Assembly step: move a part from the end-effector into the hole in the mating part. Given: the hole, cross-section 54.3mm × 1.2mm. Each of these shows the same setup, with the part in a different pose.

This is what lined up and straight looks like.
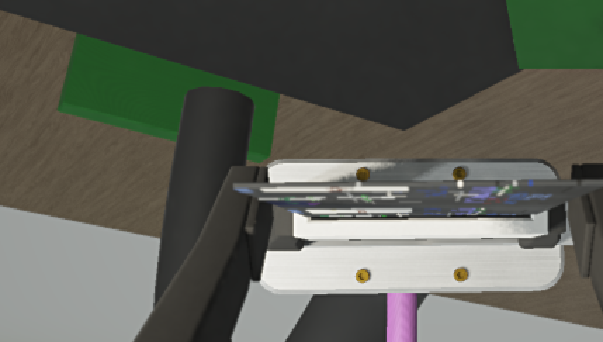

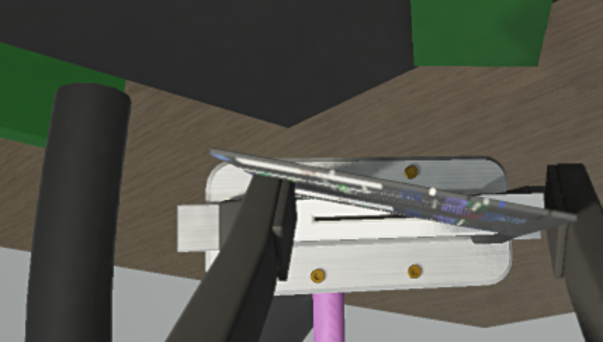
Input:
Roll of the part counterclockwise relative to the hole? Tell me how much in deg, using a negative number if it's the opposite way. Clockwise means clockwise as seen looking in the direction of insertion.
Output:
-13

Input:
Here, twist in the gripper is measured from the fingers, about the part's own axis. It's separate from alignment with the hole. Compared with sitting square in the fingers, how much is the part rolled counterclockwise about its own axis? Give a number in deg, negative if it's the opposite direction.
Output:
-11

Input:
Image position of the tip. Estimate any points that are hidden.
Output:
(404, 214)

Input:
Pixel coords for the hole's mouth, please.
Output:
(424, 215)

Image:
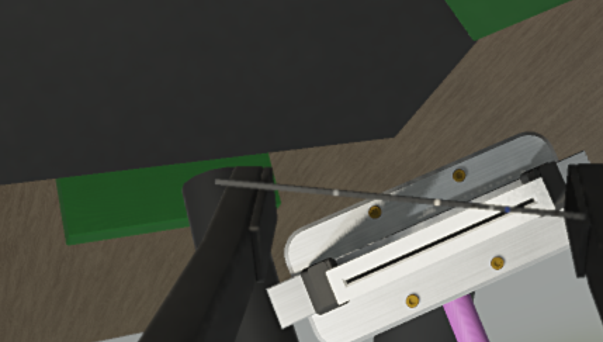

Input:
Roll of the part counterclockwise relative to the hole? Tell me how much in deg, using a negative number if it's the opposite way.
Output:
-29

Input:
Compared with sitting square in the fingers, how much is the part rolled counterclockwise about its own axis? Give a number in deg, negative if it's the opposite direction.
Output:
-6

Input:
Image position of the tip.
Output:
(438, 201)

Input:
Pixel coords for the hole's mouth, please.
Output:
(440, 240)

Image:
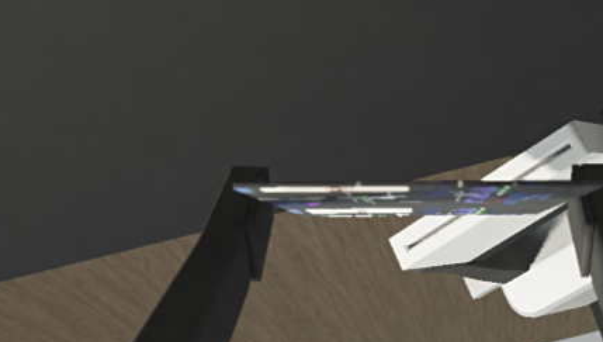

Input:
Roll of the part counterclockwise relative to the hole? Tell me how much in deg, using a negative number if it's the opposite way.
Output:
-27

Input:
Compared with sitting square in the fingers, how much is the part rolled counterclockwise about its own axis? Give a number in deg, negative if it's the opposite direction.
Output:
0

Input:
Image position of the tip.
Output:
(421, 214)

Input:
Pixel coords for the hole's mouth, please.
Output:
(484, 198)

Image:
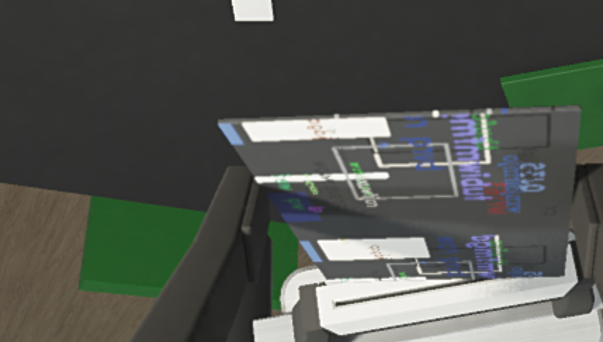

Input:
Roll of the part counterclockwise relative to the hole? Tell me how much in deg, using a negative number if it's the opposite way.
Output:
-9

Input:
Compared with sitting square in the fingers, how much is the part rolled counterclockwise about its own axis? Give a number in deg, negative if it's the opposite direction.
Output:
-1

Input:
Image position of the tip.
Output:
(445, 278)

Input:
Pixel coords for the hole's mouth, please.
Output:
(446, 284)

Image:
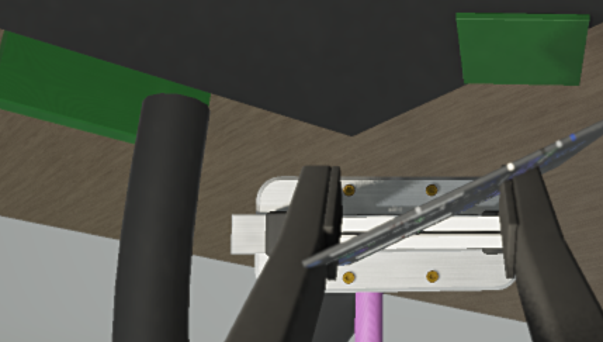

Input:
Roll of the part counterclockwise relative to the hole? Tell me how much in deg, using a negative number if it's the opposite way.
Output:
25

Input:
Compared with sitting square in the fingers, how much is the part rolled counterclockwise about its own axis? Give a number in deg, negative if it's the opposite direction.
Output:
25

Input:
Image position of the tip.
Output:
(454, 213)

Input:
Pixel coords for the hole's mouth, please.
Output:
(419, 232)

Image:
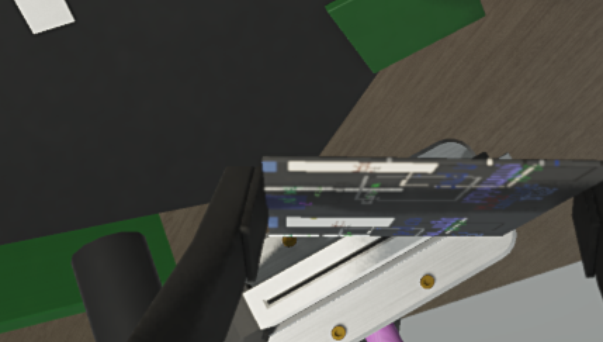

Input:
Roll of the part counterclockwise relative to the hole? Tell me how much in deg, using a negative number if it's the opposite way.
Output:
-29

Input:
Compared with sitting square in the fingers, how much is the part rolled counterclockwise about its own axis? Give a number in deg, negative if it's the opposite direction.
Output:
0

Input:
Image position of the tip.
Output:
(388, 234)

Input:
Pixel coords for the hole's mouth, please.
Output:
(370, 245)

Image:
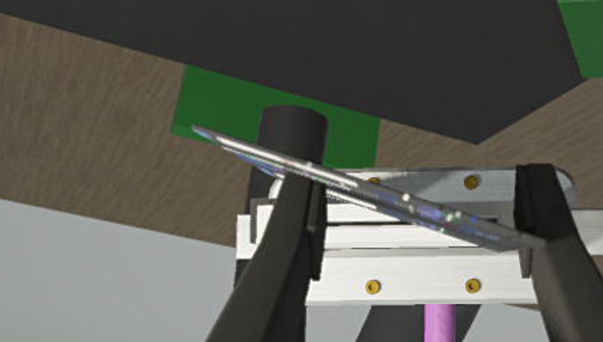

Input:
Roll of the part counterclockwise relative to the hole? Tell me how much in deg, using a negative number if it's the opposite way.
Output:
-19

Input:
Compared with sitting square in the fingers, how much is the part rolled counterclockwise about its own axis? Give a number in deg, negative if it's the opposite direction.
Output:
-19

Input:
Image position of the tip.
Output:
(388, 214)

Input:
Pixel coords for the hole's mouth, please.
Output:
(383, 222)
